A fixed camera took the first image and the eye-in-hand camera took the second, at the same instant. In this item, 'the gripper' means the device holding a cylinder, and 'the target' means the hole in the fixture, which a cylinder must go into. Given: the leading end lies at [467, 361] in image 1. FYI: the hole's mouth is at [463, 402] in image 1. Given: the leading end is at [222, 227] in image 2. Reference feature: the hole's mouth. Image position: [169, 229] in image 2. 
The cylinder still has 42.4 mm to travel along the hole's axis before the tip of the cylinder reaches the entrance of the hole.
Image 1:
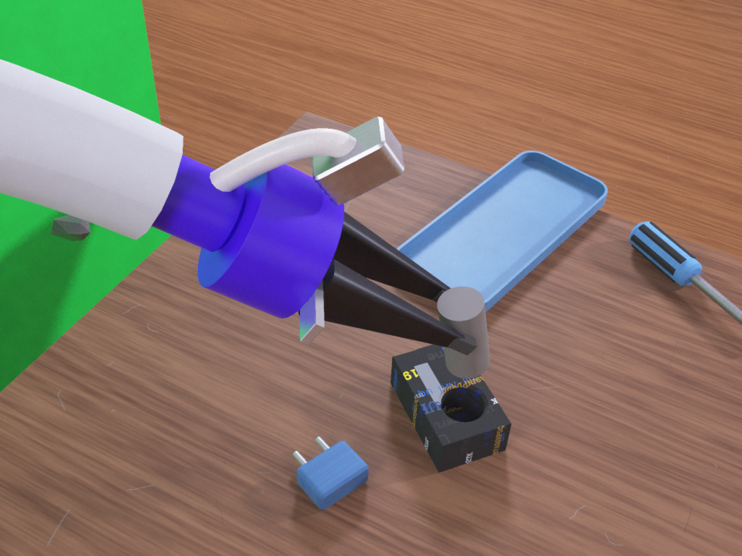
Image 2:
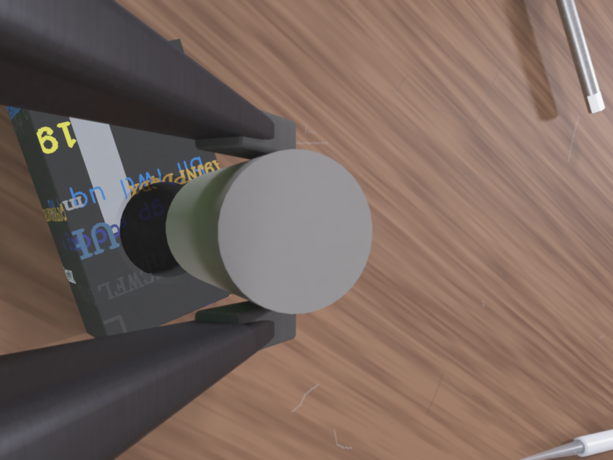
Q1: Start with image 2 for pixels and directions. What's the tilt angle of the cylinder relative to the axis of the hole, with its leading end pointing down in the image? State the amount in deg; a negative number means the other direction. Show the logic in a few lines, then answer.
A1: Leading end at [222, 227]
50 mm back along its center line: [288, 231]
If it were straight, that would be at [332, 228]
The difference has a component of 3.3 px down in the image
At about 5.39 px/mm, that's 3.3 / 5.39 = 0.6 mm
Its tail end leans asin(0.6 / 50) = 1° that way, so its leading end points up in the image
Answer: -1

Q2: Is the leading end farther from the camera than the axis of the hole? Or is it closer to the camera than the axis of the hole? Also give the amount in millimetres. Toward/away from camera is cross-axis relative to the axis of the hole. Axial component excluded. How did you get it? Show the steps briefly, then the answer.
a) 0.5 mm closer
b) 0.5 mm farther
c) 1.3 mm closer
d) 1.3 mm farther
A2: Image 2: leading end at [222, 227], hole at [169, 229]
Image 1: leading end at [467, 361], hole at [463, 402]
Let g be the gap along the axis, d the offset away from image 2's camera, and s the offset downward in image 2
s ≈ -0.7 mm
In image 2 it looks 13.2 mm out along the axis: 0.34 g + 0.94 d + 0.01 s = 13.2
In image 1 it looks 27.0 mm out along the axis: 0.63 g + 0.19 d - 0.75 s = 27.0
Solving: g = 42.4 mm, d = -1.3 mm
Answer: c

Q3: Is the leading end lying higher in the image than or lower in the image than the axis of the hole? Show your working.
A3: Leading end at [222, 227], hole at [169, 229]
Gap along the axis ≈ 42.4 mm
Pushed straight in, it lands at [166, 227]
Its miss has a component of 2.3 px up in the image
Scale that way ≈ 3.19 px/mm
Offset = 2.3 / 3.19 = 0.7 mm
Answer: higher

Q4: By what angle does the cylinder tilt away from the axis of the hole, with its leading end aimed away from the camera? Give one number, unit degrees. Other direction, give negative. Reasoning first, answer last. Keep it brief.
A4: If it were straight, the cylinder would be seen about 24° from end-on
It's seen about 14° from end-on
Its tail end leans 24 - 14 = 10° closer to the camera, so its leading end points farther from the camera
Answer: 10
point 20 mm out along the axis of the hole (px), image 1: [466, 383]
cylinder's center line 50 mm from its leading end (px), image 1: [461, 309]
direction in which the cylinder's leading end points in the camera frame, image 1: [0.15, 0.70, 0.70]
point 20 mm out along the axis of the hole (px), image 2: [193, 229]
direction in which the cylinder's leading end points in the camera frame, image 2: [-0.36, -0.02, 0.93]
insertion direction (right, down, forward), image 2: [-0.53, -0.01, 0.85]
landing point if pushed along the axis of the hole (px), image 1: [461, 401]

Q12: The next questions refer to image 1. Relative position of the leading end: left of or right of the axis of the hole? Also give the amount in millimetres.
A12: left, 1.2 mm

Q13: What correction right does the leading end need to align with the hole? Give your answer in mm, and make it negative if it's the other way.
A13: 1.2

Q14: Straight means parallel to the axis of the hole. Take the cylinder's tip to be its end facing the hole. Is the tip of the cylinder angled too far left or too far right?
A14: Too far right

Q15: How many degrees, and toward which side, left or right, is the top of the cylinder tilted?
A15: 10 degrees, left

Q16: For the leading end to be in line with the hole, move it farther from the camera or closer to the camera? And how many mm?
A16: closer, 0.4 mm
